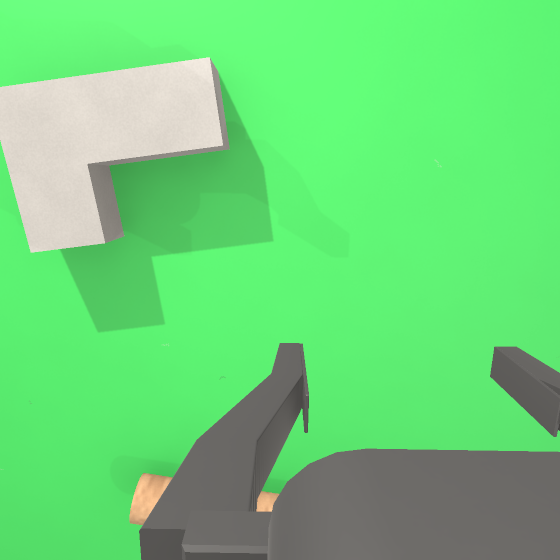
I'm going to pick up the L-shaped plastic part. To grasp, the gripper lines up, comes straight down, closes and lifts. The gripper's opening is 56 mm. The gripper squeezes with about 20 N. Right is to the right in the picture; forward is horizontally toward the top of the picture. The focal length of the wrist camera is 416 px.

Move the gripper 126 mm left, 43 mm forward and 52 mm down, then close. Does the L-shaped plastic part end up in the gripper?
Yes
